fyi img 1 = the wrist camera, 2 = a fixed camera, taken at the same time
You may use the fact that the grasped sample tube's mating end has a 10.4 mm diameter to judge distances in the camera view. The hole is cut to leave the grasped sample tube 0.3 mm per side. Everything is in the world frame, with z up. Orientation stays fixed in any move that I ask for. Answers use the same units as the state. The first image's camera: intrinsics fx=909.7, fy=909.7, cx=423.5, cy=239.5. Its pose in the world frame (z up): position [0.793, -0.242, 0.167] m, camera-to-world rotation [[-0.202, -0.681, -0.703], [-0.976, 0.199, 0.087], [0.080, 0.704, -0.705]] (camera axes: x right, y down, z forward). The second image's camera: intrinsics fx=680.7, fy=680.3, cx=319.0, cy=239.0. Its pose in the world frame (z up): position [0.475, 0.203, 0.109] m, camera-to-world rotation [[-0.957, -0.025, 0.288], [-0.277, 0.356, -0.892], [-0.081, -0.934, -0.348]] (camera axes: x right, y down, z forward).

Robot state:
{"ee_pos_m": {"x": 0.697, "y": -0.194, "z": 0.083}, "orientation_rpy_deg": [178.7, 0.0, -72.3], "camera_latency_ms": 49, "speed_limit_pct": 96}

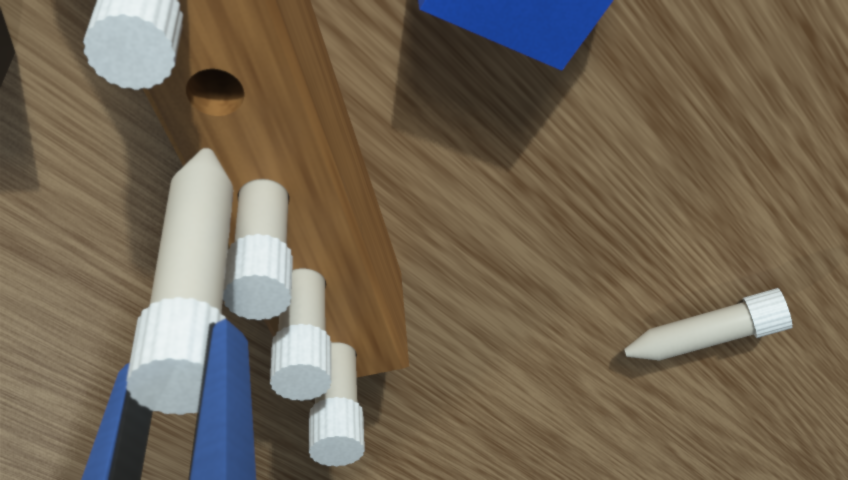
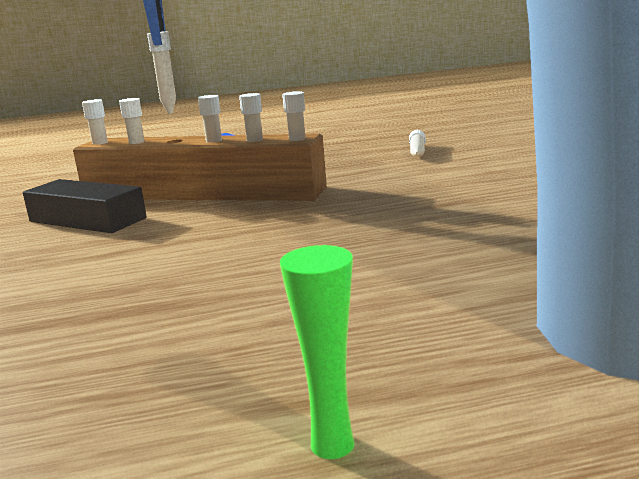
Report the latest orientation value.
[178.7, 0.0, -72.3]

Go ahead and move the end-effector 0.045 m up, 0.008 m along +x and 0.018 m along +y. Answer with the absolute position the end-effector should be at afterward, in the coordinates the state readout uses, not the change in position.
{"x": 0.705, "y": -0.176, "z": 0.128}
